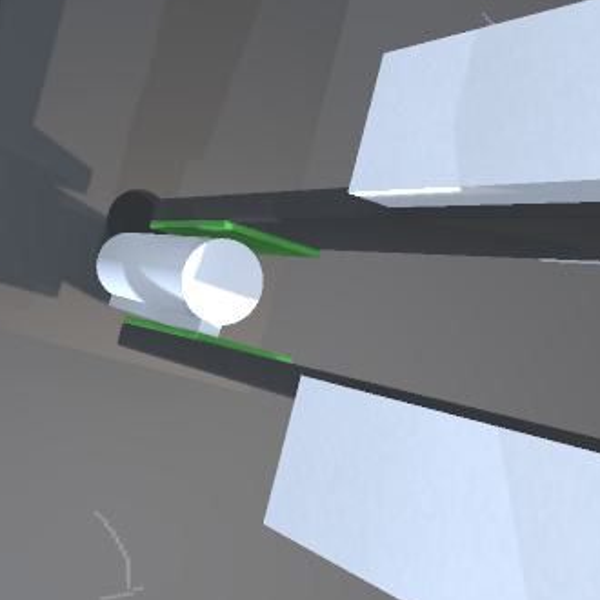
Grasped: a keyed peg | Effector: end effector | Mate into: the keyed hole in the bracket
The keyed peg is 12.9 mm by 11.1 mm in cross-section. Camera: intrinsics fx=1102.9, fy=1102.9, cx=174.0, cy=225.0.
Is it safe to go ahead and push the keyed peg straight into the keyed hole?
Not yet. Swing the keyed peg's rear end 6.8° to the far side, pivoting on its tip. Shift the keyed peg 7.3 mm toward the top of the picture and 2.1 mm to the far side. Then slide it straight in.
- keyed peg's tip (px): (128, 265)
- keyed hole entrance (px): (138, 222)
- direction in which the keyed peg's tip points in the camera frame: [-0.30, -0.01, 0.95]
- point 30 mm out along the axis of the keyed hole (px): (216, 224)
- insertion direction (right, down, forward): [-0.41, -0.01, 0.91]
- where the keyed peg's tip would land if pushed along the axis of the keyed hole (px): (124, 264)
